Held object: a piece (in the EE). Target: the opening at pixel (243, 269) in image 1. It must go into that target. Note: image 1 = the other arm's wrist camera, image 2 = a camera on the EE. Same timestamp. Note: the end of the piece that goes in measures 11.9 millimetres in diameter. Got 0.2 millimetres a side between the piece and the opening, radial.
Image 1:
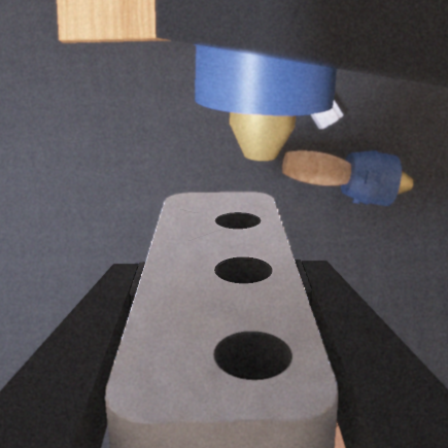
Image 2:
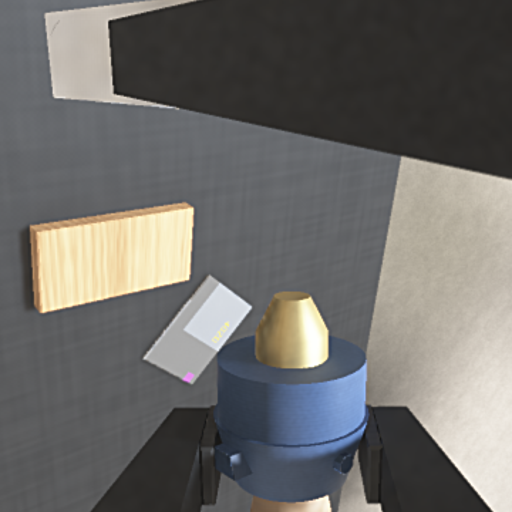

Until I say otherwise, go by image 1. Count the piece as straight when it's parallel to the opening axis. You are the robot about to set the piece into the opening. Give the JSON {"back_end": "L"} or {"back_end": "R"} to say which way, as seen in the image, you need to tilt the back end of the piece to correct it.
{"back_end": "L"}
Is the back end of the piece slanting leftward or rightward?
It slants rightward.
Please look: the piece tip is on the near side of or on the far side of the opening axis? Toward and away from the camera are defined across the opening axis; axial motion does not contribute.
Near side
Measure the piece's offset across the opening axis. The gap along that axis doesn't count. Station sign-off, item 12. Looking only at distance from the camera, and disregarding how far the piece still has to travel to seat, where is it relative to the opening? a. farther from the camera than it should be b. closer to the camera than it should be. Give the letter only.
b
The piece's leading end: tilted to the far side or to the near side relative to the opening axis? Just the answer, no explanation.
Far side
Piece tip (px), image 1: (260, 156)
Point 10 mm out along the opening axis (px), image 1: (243, 227)
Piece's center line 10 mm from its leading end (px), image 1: (263, 102)
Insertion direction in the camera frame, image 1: [0.01, 0.97, 0.26]
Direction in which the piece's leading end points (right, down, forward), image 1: [-0.04, 0.96, 0.29]
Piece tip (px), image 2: (292, 295)
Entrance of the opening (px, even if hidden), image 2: (255, 106)
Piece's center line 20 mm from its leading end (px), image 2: (291, 410)
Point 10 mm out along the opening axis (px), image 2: (256, 168)
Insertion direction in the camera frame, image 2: [0.00, -0.95, -0.30]
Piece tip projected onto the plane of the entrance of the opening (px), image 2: (291, 111)
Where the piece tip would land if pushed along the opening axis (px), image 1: (259, 296)
